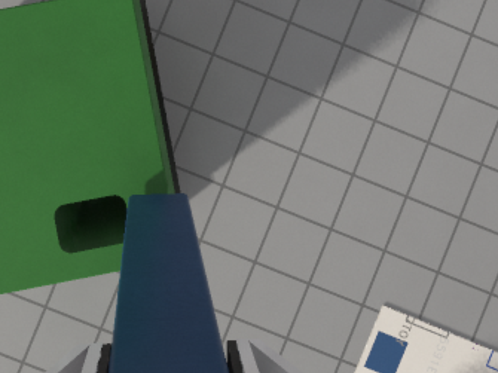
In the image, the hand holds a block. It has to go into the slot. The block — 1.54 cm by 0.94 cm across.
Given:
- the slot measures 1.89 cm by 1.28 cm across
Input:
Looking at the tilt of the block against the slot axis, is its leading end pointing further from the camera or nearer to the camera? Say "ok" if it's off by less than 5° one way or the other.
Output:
ok

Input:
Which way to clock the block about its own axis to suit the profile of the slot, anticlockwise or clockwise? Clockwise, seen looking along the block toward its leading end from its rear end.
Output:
Anticlockwise

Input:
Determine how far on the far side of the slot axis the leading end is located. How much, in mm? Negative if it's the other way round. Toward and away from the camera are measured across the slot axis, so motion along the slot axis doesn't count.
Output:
-7.2

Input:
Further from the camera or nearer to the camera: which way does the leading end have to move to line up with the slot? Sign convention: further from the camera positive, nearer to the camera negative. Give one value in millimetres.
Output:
7.2

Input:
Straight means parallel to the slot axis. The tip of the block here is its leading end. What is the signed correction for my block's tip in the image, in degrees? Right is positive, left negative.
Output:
2°
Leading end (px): (158, 212)
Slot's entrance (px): (92, 224)
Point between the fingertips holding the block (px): (169, 370)
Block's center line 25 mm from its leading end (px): (160, 252)
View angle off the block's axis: 19°
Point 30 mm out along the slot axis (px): (73, 273)
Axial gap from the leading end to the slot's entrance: 1.9 mm
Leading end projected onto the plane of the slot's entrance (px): (158, 209)
